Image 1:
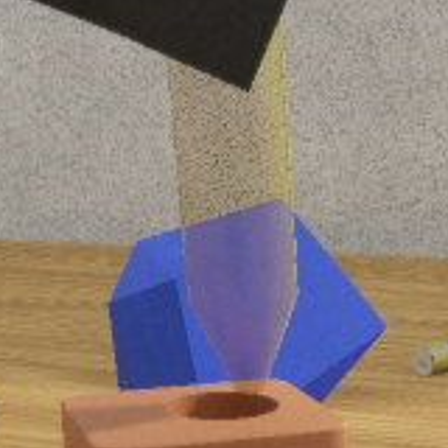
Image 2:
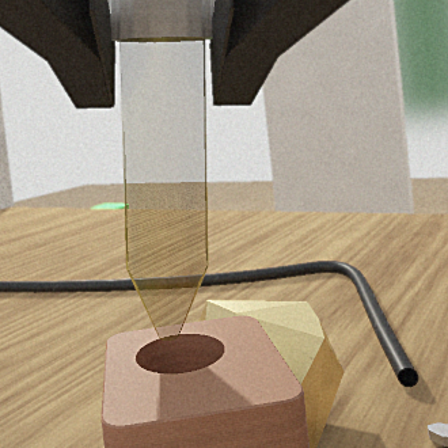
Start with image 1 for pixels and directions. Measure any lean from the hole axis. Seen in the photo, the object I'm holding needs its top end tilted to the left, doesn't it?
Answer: No
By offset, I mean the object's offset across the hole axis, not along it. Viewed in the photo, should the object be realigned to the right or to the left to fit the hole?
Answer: Left
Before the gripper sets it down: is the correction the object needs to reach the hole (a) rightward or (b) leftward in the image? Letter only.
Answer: b
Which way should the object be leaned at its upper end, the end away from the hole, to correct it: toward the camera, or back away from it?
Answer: Back away from it
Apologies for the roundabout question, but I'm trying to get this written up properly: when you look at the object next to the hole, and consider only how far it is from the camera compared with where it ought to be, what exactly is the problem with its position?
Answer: It's too far from the camera
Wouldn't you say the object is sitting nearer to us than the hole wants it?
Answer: No
